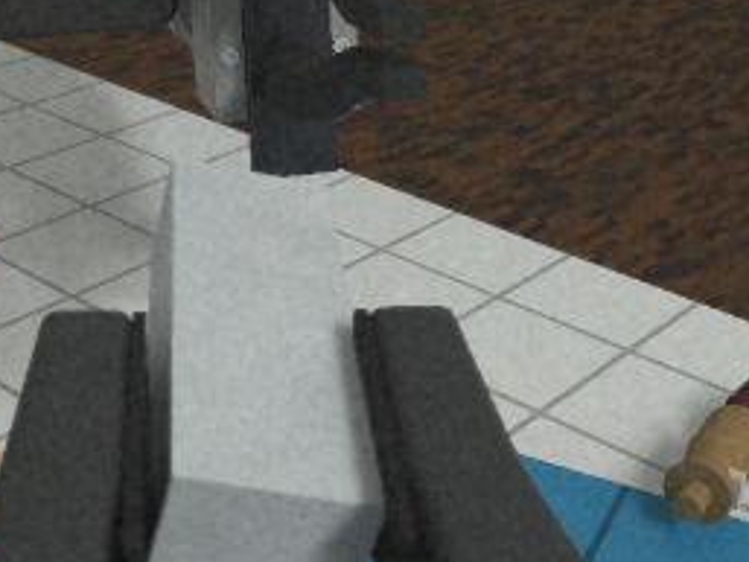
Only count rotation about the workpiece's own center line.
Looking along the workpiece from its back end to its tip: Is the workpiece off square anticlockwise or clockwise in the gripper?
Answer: clockwise

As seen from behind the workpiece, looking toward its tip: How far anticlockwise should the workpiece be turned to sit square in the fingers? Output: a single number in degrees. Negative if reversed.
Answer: 13
